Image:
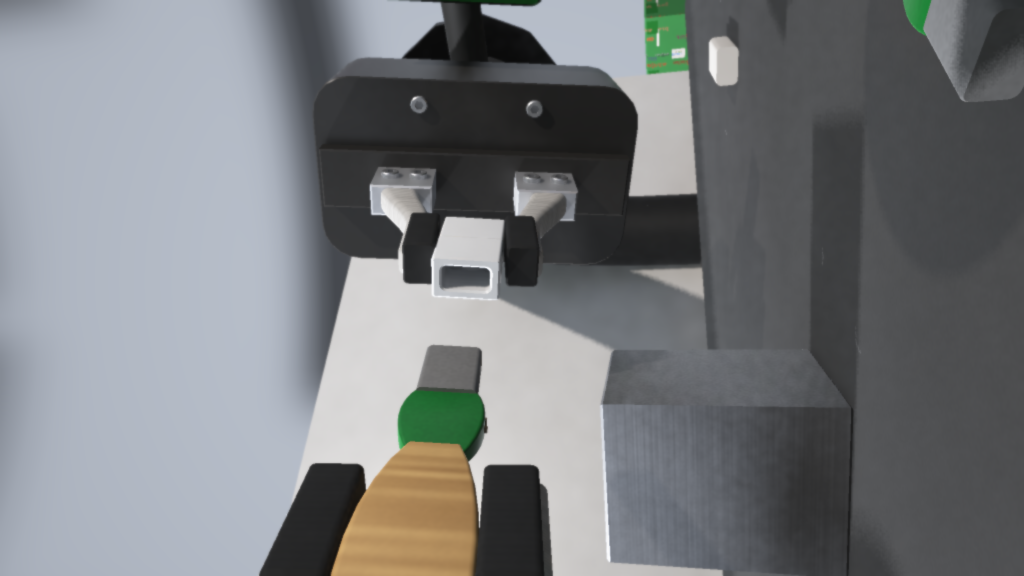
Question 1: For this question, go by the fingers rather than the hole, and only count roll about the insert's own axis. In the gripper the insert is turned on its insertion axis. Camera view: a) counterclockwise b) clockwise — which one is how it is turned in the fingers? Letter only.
b
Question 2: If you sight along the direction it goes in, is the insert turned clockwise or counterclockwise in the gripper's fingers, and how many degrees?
Clockwise, 3 degrees
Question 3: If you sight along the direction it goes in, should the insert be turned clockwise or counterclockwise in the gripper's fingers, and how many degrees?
Counterclockwise, 3 degrees
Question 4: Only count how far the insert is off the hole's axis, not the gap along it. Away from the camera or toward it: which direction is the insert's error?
Away from the camera.
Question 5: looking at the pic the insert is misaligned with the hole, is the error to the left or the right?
to the right
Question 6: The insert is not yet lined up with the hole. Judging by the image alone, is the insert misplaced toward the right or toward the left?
Toward the right
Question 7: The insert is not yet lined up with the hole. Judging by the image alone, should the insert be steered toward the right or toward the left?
Toward the left
